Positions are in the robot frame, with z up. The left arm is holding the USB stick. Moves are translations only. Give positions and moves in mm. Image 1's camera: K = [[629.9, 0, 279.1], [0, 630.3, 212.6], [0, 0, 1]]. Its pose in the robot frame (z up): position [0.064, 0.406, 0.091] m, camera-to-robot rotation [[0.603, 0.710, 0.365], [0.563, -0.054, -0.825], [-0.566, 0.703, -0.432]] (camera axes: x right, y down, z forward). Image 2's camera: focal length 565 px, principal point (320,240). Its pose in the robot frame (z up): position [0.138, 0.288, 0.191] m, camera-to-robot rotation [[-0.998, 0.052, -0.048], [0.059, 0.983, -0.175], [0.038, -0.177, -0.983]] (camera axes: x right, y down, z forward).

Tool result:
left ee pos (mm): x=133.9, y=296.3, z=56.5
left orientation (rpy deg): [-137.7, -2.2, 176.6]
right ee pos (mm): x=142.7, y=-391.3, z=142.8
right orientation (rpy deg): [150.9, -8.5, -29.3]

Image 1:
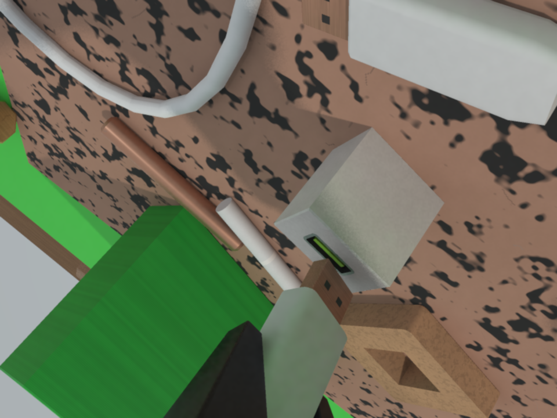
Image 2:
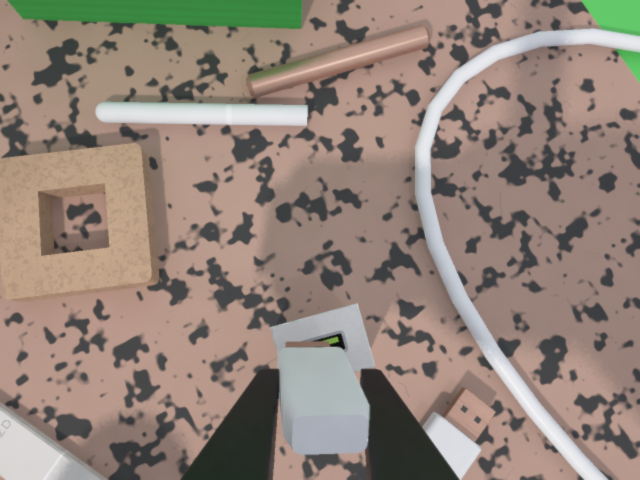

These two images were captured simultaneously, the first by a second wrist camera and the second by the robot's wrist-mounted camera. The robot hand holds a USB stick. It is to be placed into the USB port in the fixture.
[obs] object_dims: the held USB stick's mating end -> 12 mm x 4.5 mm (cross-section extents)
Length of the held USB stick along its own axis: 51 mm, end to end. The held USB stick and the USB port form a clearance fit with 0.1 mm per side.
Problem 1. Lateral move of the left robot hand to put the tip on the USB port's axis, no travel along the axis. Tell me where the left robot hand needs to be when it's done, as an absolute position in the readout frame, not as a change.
x=129.3, y=296.0, z=56.5
